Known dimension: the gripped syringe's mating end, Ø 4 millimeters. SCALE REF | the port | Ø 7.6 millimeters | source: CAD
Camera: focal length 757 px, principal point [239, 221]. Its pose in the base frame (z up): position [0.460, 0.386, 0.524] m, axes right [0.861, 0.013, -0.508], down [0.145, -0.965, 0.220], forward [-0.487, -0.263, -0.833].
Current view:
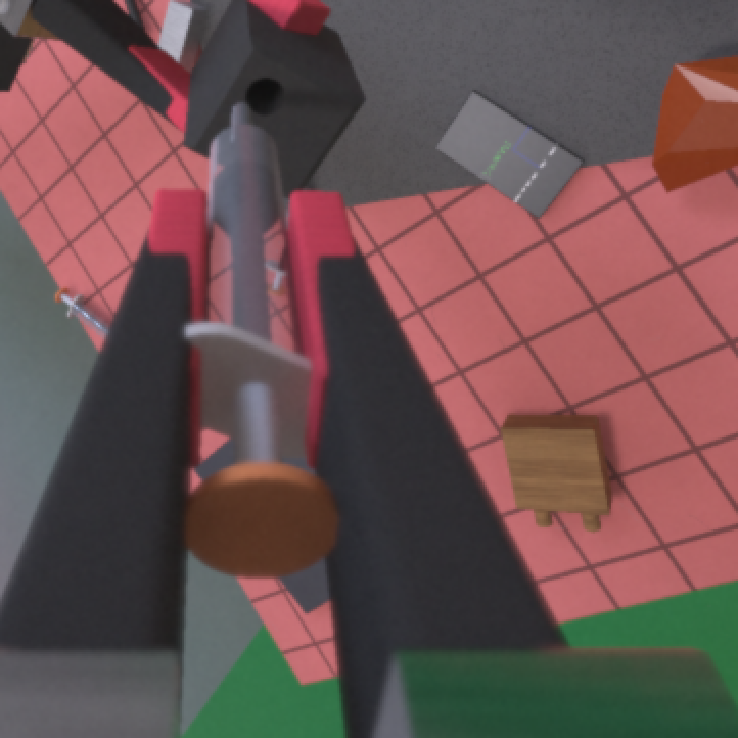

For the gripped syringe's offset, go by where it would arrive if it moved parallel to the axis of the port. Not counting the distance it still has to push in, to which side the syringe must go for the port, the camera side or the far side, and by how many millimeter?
To the far side, 1 mm.
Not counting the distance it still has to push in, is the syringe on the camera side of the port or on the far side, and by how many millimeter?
On the camera side, 1 mm.
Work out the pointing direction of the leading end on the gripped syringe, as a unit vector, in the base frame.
[-0.51, 0.28, -0.82]
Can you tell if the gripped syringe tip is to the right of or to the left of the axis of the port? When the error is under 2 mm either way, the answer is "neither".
Left
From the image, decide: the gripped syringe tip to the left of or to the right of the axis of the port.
Left
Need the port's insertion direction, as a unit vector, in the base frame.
[-0.51, 0.28, -0.82]
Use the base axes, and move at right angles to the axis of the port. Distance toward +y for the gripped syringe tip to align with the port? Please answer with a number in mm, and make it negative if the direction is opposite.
0
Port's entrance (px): [265, 96]
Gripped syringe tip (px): [241, 110]
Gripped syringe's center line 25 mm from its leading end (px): [244, 175]
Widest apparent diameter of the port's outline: 40 px
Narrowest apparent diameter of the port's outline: 37 px
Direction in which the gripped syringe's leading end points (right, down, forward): [-0.02, -0.52, 0.85]
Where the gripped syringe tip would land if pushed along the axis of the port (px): [240, 94]
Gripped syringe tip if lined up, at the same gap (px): [267, 113]
